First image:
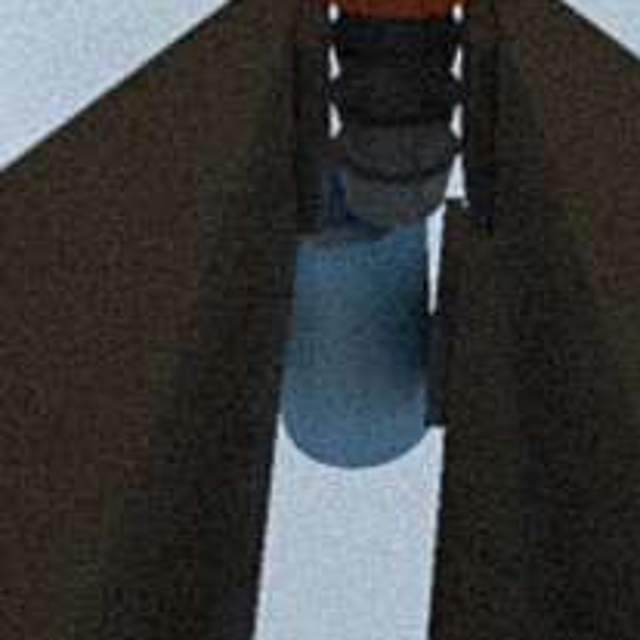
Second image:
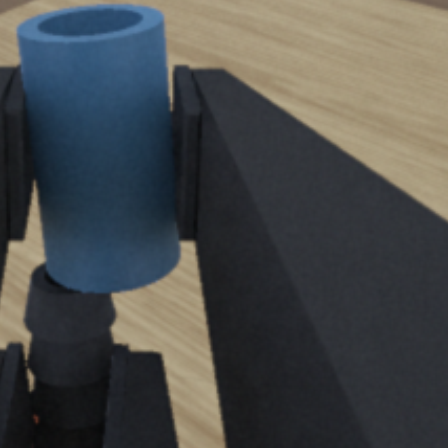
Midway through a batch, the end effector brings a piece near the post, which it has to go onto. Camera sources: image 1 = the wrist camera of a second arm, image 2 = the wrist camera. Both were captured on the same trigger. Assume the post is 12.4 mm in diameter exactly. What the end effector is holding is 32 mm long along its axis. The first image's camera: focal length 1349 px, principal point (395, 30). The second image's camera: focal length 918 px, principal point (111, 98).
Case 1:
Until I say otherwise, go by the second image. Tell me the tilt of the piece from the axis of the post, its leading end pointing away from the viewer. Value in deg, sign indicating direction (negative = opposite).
0
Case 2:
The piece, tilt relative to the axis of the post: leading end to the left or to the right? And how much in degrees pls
3° right
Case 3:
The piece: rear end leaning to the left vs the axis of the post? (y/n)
yes
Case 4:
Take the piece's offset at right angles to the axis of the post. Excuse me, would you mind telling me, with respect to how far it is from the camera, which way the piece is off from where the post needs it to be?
Too far from the camera
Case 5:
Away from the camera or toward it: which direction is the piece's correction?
Toward the camera.
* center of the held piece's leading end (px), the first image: (337, 187)
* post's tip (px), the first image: (395, 193)
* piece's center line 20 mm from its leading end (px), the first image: (351, 329)
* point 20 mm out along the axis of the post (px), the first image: (395, 337)
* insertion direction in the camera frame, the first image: [0.00, -0.83, -0.55]
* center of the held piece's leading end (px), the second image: (113, 259)
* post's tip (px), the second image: (67, 274)
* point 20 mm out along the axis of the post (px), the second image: (58, 131)
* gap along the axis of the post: 1.1 mm
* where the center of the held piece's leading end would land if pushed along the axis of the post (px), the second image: (113, 266)
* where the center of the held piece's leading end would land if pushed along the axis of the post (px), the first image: (337, 179)
